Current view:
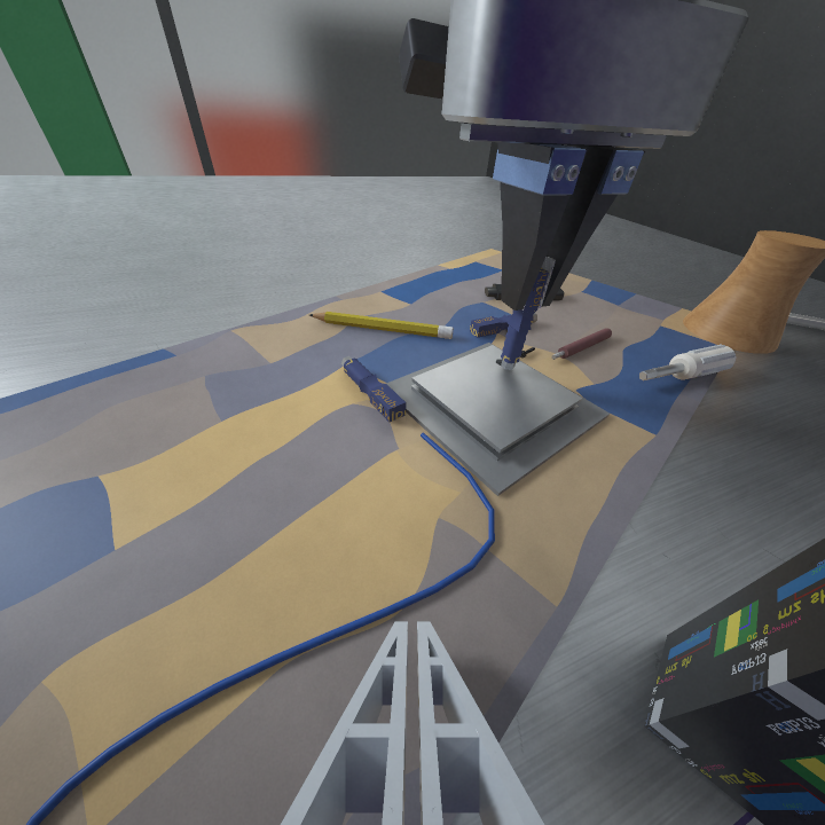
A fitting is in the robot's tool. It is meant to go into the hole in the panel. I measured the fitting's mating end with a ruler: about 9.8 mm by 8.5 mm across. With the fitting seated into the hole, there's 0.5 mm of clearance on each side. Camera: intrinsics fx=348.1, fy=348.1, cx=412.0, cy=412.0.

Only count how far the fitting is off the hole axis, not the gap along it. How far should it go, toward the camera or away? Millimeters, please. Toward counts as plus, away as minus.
-8.4 mm

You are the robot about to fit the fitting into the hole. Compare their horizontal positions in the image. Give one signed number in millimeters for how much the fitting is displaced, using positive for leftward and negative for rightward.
-4.4 mm

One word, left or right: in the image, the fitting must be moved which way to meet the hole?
left

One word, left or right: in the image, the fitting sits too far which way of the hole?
right
